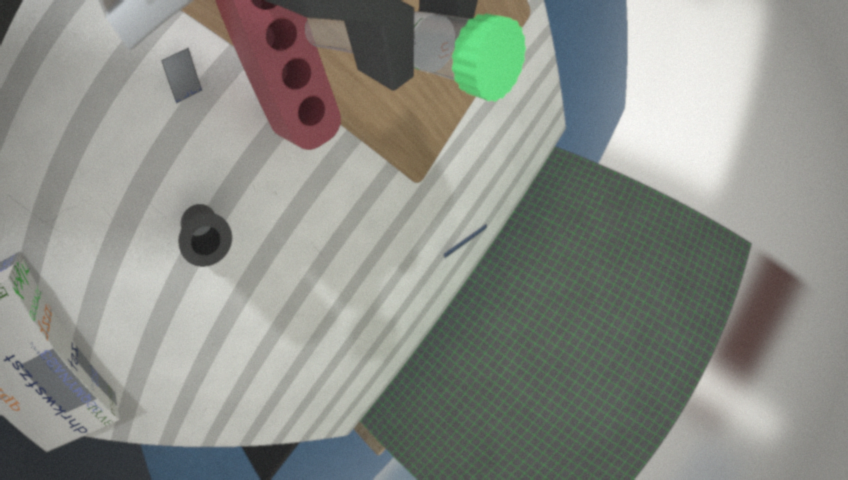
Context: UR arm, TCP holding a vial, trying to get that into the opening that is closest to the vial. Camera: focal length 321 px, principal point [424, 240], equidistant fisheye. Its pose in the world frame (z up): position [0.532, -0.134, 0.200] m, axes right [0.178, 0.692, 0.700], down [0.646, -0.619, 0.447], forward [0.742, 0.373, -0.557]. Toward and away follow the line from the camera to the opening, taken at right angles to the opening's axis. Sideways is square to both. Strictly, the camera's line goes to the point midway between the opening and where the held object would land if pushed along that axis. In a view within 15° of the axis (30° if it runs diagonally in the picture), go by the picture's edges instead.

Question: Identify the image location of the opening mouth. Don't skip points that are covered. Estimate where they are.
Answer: [282, 34]
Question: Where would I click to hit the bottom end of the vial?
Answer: [322, 27]
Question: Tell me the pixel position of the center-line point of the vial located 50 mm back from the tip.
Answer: [408, 38]
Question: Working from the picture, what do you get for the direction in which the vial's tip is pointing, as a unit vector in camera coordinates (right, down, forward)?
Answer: [-0.70, -0.52, 0.48]
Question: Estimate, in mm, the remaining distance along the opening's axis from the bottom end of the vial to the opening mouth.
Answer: 41.7 mm
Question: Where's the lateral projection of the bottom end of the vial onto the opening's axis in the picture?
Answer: [320, 27]
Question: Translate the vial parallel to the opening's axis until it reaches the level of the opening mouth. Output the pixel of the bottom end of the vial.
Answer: [284, 34]
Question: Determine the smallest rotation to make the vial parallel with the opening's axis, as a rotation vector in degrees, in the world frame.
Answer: [-1, -6, 0]
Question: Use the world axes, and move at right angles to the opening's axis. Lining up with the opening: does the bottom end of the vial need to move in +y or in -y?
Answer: -y
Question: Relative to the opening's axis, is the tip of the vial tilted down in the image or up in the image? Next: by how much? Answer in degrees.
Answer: up, 6°
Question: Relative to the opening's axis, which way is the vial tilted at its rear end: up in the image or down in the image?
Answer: down
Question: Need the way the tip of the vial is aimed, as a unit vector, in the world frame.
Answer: [-0.10, 0.02, -0.99]
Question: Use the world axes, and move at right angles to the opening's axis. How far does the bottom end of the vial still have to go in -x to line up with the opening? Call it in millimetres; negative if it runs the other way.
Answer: 0.4
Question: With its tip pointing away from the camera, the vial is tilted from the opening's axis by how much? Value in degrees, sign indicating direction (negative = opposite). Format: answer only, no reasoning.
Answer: 0
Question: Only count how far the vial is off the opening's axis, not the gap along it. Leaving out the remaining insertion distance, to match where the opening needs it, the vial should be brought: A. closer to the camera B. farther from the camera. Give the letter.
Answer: A
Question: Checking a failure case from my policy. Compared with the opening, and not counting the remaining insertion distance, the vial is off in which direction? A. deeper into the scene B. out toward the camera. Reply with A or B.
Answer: A
